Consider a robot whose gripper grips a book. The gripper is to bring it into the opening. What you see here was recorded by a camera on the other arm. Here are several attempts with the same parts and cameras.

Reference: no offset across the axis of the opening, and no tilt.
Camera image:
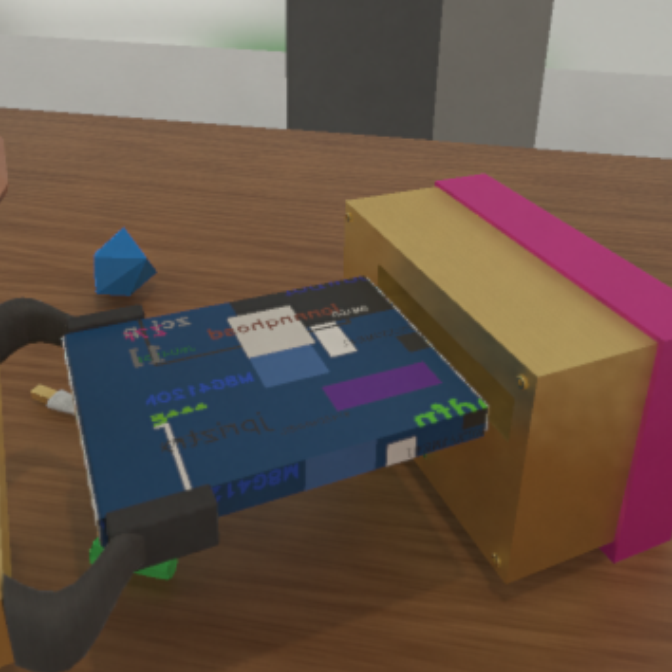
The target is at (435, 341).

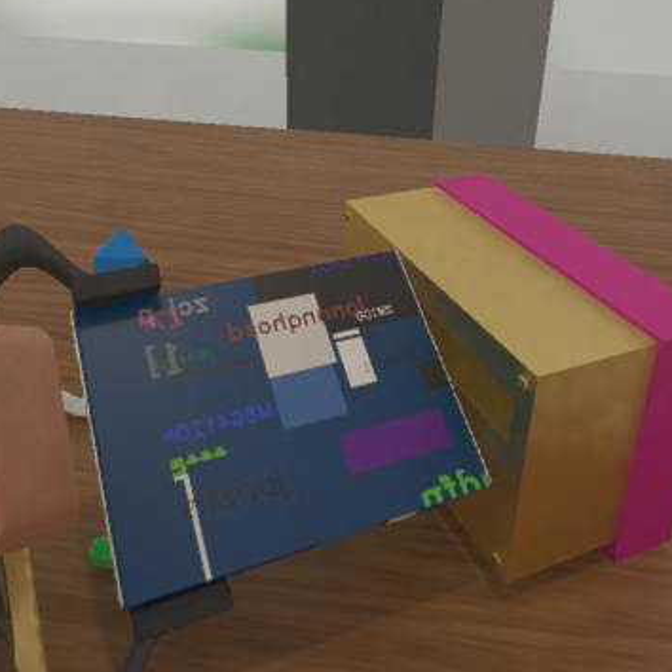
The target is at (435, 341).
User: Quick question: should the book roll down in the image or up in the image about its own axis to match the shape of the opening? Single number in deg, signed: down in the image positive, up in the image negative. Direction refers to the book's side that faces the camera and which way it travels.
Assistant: -34.5

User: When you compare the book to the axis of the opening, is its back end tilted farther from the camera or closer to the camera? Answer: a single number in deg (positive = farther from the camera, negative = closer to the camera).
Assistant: 0.0

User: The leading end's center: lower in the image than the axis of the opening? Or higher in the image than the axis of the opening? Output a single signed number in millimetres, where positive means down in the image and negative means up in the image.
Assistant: 8

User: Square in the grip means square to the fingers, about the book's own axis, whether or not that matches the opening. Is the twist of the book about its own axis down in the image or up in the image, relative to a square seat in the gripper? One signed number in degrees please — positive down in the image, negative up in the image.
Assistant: -10.4

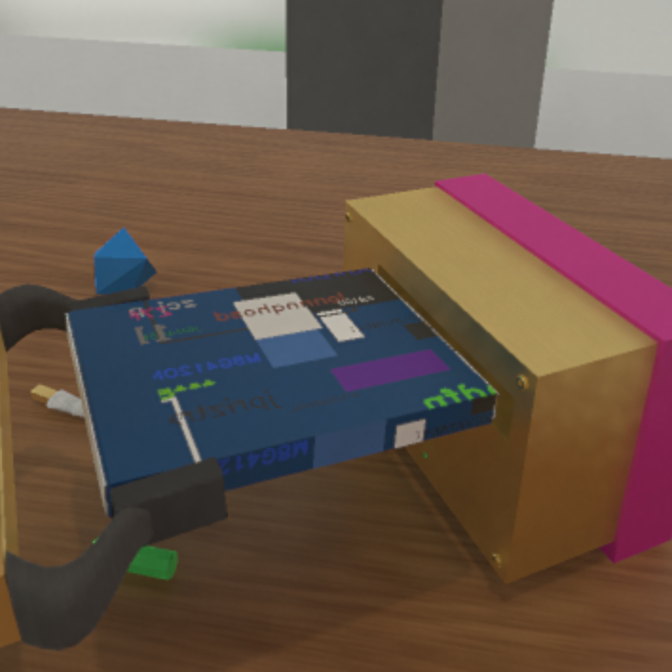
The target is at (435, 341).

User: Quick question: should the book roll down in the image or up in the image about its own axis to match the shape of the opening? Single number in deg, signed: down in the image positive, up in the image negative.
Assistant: 0.9

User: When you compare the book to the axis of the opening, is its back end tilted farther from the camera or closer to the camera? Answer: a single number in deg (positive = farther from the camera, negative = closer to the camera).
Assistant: -2.0

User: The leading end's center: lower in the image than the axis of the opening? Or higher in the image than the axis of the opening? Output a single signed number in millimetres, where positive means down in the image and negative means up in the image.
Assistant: -3

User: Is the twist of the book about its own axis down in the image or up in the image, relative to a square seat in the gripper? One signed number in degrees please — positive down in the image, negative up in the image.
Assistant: 0.0

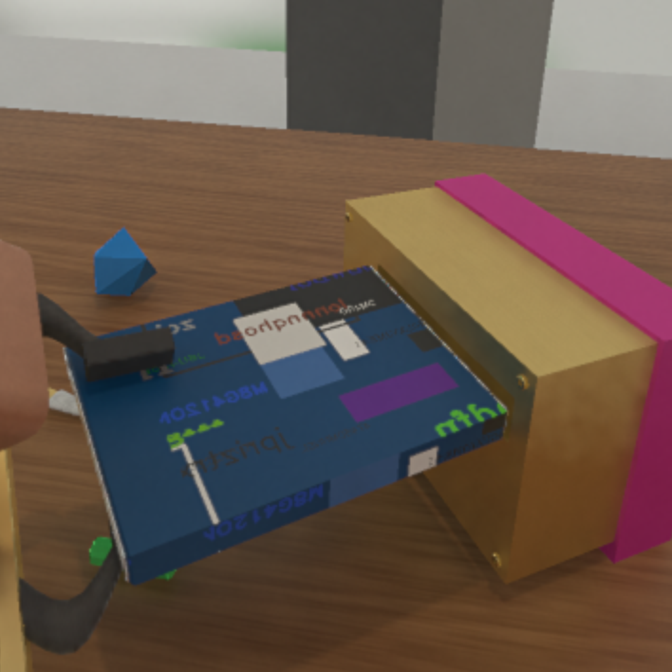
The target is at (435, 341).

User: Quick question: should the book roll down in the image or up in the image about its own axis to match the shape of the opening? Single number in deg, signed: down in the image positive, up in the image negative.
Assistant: -4.8

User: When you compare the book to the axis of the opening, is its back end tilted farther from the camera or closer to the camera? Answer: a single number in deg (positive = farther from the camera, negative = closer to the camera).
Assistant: -1.1

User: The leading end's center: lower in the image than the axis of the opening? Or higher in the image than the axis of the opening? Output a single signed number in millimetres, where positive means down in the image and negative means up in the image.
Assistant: -1

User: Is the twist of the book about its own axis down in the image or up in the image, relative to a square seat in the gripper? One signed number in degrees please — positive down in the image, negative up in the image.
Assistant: -29.1

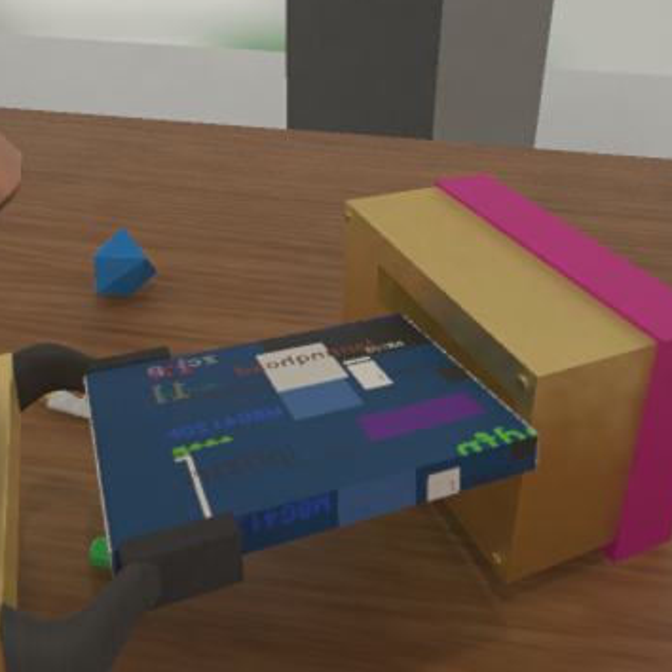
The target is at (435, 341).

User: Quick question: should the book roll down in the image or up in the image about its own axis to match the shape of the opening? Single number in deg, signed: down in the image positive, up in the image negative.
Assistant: 7.7

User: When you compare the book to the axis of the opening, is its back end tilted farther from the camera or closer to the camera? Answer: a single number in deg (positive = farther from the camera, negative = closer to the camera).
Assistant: 1.8

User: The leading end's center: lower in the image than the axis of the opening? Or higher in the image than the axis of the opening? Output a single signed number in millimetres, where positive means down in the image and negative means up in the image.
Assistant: 14

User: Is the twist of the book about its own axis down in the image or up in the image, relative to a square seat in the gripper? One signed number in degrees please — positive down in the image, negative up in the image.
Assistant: 1.0
